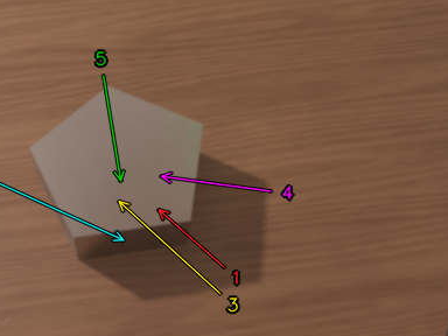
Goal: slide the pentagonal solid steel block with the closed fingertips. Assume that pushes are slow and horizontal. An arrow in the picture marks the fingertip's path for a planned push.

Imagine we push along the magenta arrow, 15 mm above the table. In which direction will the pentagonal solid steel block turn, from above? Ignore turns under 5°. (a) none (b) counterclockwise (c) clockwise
a
